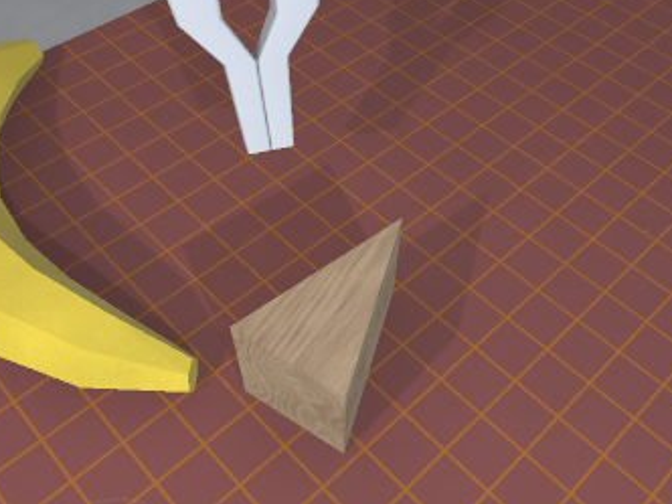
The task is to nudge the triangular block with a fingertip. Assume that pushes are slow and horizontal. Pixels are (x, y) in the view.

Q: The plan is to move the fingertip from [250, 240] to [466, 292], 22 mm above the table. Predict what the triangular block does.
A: It slides, and turns clockwise by about 35° (seen from above).
